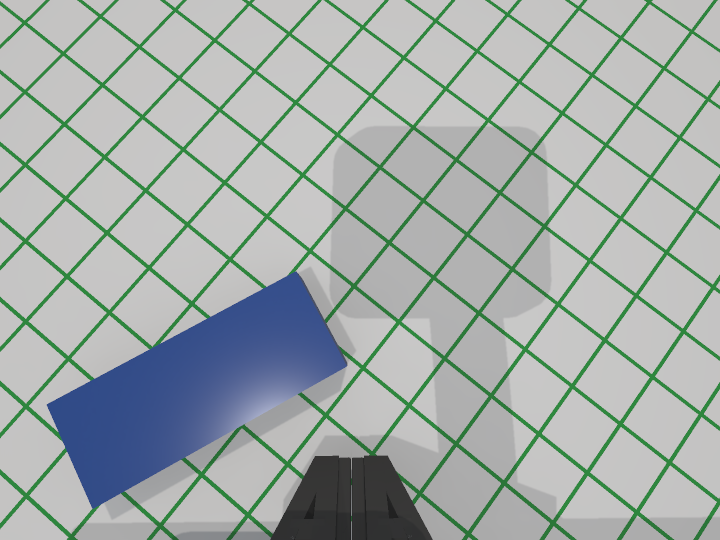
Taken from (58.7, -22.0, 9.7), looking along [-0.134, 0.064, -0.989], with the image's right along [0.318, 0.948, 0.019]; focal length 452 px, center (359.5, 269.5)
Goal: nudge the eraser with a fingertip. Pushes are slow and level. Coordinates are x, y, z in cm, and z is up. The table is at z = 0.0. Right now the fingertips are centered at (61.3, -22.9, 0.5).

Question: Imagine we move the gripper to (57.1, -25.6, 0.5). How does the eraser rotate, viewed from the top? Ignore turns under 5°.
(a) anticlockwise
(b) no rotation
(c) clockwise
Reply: a

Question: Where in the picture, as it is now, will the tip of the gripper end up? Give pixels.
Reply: (157, 317)

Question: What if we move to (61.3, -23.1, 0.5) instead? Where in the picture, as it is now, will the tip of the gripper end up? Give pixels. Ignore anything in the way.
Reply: (343, 488)

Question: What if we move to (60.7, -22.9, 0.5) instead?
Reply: (340, 451)
